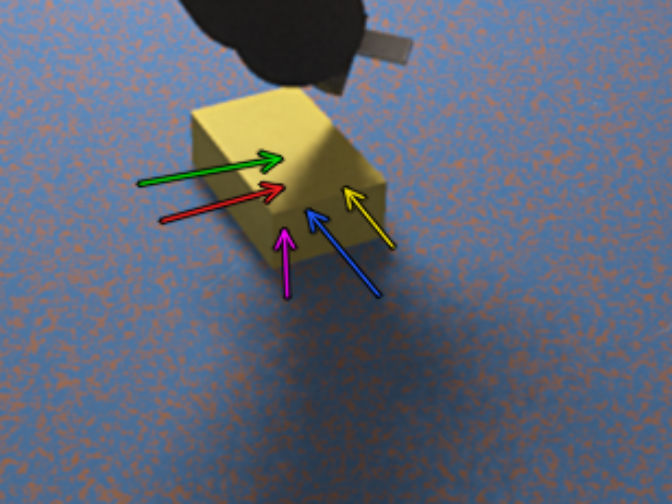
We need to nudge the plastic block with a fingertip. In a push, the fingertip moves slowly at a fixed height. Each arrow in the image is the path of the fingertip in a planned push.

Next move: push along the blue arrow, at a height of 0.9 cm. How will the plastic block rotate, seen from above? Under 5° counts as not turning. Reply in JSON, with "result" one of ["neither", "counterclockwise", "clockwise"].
{"result": "neither"}
